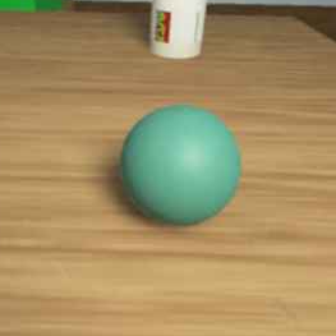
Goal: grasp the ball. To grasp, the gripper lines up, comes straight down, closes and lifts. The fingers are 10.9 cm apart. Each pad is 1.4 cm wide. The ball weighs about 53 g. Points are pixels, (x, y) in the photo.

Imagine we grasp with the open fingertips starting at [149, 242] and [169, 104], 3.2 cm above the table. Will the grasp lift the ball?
Yes
